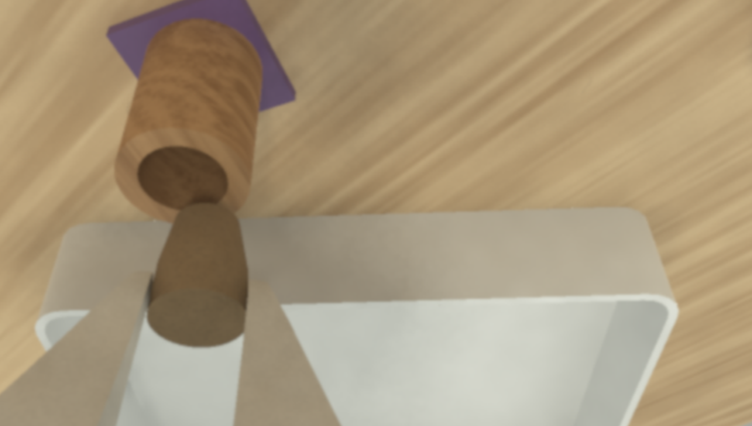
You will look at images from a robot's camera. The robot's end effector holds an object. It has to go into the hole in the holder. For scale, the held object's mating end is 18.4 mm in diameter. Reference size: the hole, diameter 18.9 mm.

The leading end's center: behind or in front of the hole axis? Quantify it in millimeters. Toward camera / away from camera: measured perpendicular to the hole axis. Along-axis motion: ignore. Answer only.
7.7 mm behind
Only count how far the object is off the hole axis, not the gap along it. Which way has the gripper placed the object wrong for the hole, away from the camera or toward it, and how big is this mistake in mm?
Away from the camera, 7.7 mm.
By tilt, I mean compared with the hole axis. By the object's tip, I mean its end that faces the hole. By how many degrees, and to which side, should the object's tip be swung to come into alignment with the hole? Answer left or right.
2.1 degrees, right
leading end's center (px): [207, 225]
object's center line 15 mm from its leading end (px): [201, 280]
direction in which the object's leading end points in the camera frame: [-0.05, -0.75, 0.66]
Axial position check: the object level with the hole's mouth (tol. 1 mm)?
no
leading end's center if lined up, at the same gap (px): [180, 195]
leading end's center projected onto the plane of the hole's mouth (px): [209, 210]
